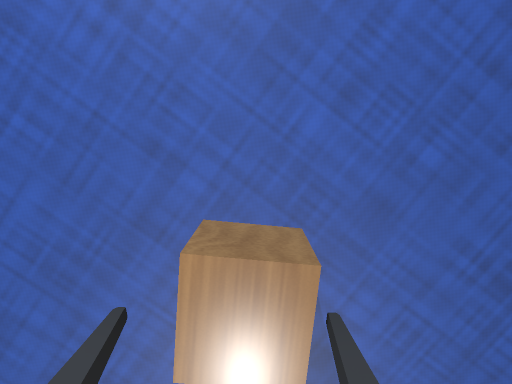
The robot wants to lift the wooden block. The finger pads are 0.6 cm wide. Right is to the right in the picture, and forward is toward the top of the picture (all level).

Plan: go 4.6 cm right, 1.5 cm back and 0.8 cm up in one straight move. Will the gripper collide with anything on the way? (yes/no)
yes
